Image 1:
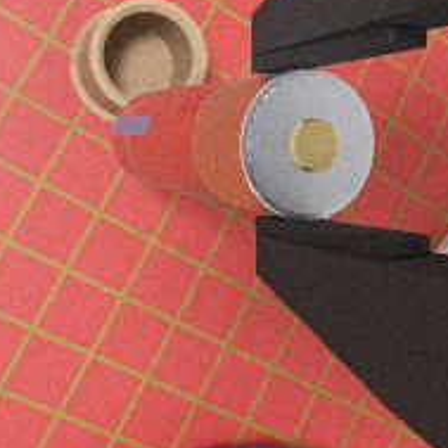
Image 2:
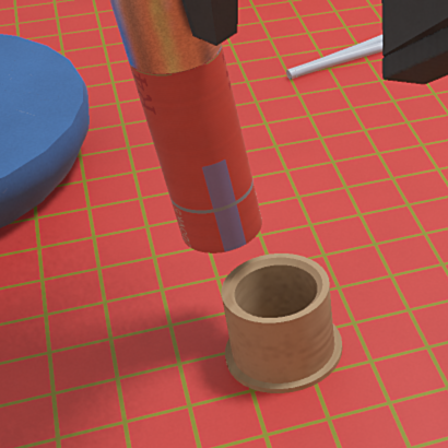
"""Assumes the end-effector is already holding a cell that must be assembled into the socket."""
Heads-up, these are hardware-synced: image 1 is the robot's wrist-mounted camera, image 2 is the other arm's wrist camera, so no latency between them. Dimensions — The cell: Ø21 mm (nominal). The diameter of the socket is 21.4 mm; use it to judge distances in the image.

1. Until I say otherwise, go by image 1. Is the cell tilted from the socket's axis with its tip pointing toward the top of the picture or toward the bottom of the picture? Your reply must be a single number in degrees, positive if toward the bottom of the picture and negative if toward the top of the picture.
-1.6
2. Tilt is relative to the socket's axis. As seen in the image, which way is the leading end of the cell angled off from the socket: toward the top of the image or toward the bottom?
top
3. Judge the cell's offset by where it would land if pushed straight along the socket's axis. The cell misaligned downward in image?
Yes
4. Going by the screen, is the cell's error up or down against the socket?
The error is down on the screen.
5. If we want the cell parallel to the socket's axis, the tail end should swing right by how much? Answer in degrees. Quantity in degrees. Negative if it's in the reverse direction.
-3.7
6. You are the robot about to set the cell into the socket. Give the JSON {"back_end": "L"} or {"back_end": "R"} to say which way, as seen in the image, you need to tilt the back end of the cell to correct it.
{"back_end": "L"}
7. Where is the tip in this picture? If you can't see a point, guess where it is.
(158, 138)
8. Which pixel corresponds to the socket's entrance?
(150, 56)
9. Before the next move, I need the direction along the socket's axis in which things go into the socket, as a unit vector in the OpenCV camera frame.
[-0.40, 0.00, 0.91]
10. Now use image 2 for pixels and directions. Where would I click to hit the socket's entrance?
(275, 286)
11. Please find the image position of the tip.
(222, 228)
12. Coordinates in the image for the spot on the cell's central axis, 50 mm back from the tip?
(176, 55)
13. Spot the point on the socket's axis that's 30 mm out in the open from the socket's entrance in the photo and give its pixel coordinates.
(262, 190)
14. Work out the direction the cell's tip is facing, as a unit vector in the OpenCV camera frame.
[0.06, 0.72, 0.69]
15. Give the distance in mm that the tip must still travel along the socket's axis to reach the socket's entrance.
9.0 mm
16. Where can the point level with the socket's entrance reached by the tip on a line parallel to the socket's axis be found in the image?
(227, 255)
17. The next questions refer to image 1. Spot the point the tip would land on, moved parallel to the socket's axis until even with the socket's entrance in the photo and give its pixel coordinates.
(149, 138)
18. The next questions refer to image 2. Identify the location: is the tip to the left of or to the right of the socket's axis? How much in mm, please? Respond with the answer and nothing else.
Left, 11.1 mm
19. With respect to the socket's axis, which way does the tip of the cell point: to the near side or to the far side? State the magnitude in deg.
Far side, 0.8°
